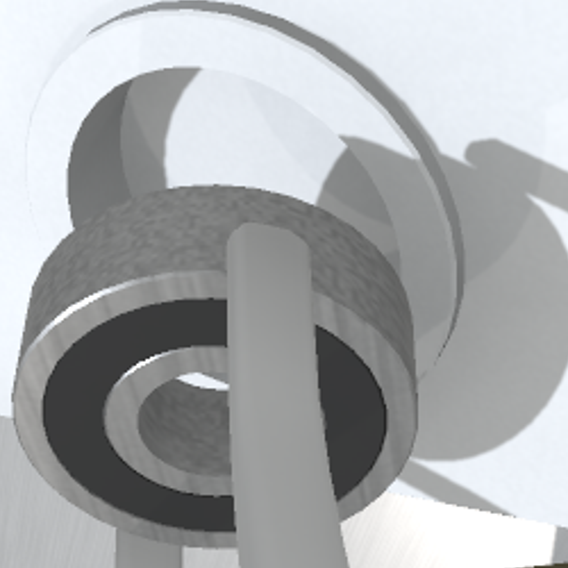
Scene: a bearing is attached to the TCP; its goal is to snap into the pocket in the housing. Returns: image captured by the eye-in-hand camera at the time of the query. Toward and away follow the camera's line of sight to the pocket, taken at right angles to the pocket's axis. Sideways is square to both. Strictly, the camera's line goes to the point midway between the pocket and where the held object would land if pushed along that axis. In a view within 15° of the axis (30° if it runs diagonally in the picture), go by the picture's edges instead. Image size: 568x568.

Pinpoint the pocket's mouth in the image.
x=227, y=241
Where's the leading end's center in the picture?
x=219, y=338
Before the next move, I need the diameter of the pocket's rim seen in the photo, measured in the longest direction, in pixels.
374 px
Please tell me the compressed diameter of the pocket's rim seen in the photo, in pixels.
277 px
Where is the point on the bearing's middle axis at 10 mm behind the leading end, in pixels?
x=214, y=415
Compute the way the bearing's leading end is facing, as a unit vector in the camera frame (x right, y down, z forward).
[0.05, -0.75, 0.66]
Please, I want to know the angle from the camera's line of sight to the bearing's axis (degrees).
44°
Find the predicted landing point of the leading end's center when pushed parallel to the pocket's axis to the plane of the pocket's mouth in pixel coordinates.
x=274, y=270
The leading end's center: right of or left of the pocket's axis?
right
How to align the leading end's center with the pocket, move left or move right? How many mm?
left, 5.5 mm
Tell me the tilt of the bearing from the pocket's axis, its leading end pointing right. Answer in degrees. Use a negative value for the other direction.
-24
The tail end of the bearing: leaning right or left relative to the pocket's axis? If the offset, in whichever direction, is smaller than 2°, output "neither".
right
